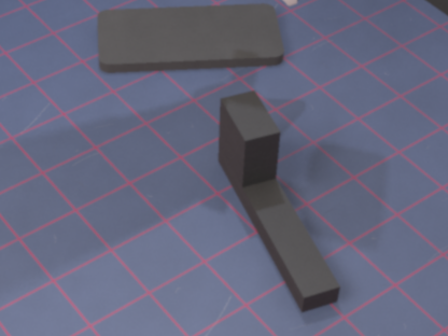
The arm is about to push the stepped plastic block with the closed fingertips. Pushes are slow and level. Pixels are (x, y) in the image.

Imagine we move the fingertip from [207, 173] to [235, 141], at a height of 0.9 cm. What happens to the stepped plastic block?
It slides, and turns clockwise by about 10° (seen from above).
